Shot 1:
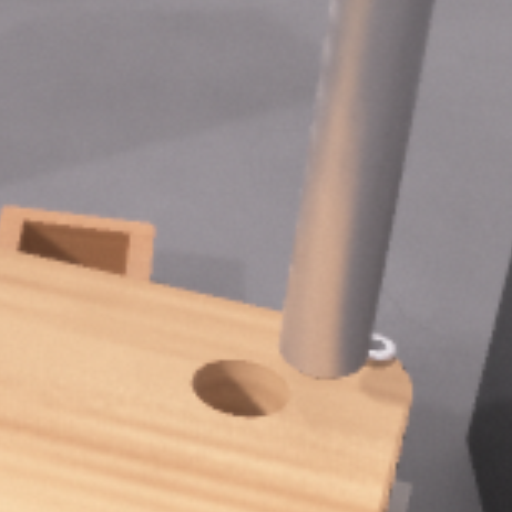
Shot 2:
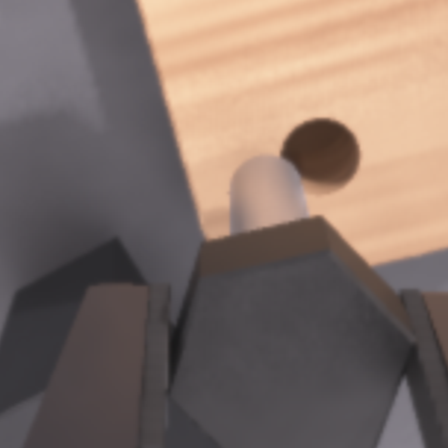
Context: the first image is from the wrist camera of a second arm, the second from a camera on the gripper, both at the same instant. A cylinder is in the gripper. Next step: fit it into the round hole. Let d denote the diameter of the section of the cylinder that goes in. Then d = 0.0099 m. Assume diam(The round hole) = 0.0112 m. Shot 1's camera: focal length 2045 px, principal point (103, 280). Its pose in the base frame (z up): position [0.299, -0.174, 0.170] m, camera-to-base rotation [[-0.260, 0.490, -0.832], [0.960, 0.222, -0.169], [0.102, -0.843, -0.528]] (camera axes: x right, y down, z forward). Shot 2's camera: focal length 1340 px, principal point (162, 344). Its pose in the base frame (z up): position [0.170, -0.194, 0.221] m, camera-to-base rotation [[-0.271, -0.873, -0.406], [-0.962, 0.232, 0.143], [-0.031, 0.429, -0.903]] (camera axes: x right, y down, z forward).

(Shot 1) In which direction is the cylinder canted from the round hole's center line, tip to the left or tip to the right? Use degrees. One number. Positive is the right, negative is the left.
+1

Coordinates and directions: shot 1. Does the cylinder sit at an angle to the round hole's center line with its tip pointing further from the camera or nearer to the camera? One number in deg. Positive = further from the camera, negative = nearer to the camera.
+4

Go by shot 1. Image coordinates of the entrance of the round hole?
(241, 387)

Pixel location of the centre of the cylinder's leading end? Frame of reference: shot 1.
(321, 359)

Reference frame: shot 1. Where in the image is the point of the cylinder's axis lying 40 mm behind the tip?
(375, 42)

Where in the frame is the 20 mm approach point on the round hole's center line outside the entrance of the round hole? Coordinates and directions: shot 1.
(267, 235)

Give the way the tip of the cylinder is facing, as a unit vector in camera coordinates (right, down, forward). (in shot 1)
[-0.07, 0.81, 0.59]

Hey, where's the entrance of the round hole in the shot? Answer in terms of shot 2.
(320, 157)

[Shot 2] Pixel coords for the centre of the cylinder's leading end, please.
(265, 188)

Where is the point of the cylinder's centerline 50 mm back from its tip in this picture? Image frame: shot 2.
(281, 311)

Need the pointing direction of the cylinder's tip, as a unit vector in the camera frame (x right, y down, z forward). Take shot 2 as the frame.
[0.04, -0.36, 0.93]

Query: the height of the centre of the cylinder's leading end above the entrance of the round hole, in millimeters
6 mm

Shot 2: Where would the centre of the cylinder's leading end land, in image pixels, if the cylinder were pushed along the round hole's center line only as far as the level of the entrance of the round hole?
(263, 174)

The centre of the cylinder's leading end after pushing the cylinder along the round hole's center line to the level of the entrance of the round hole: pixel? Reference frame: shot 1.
(313, 402)
